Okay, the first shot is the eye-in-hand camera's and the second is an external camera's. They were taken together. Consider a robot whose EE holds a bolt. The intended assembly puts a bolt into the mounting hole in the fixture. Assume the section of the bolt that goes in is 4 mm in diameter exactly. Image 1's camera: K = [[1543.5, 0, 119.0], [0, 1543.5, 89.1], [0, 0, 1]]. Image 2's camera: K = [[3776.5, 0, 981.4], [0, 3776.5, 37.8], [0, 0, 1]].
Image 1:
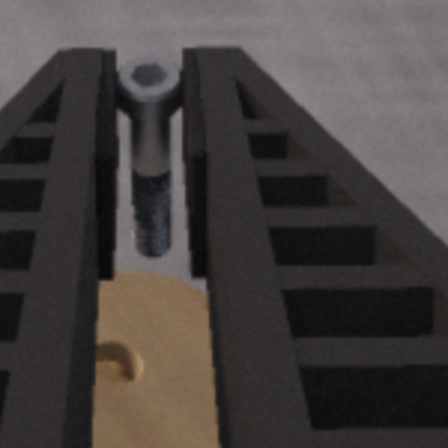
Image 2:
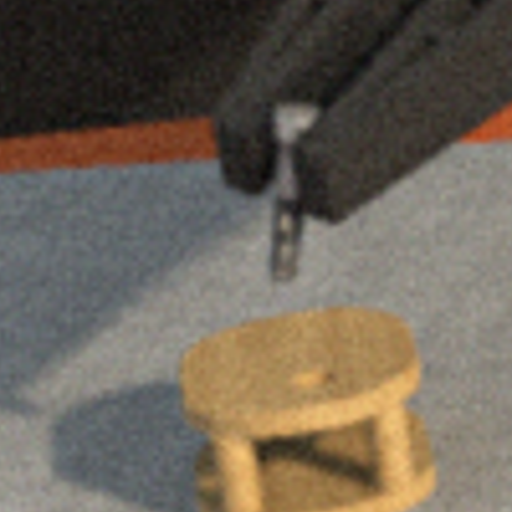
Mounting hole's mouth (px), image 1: [116, 362]
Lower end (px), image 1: [152, 245]
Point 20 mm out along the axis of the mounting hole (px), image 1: [167, 233]
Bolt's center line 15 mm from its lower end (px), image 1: [150, 135]
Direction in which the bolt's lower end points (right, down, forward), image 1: [0.02, 0.75, 0.66]
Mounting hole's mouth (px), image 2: [314, 378]
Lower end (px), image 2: [283, 276]
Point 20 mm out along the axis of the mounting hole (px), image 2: [291, 228]
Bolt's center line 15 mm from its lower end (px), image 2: [293, 167]
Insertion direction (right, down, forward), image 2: [0.10, 0.96, 0.24]
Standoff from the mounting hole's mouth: 14.7 mm
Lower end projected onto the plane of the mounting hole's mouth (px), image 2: [300, 386]
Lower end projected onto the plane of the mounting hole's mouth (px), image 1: [116, 338]
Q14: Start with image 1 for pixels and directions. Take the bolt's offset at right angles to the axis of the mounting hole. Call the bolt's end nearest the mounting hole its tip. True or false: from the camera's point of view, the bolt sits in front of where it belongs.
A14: False
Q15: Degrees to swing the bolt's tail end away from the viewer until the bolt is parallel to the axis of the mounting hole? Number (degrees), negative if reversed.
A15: +5
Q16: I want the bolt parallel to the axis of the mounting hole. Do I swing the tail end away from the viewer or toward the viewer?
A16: Away
